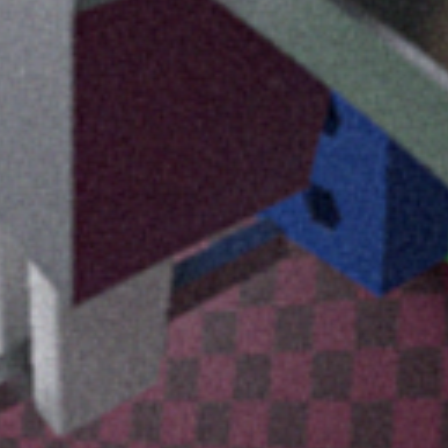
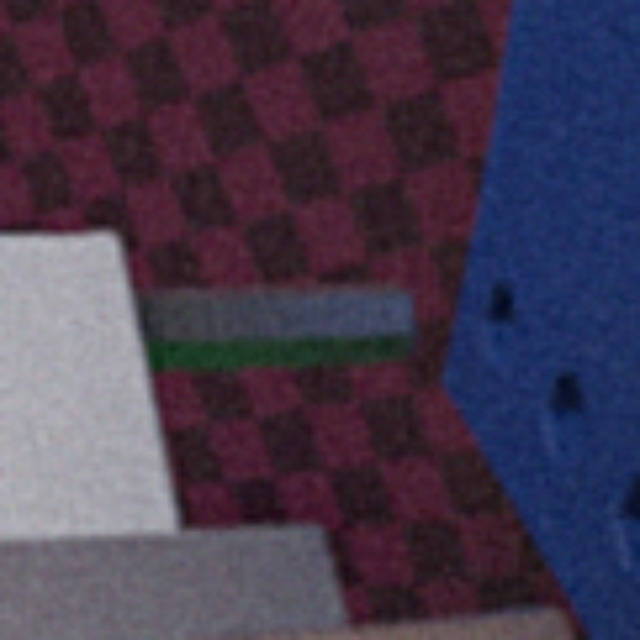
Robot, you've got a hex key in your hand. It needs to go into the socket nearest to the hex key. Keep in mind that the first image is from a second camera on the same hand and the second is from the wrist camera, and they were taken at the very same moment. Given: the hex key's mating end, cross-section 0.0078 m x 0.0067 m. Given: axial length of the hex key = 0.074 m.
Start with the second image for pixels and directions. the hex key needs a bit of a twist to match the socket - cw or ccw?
ccw
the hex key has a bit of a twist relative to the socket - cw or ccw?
cw
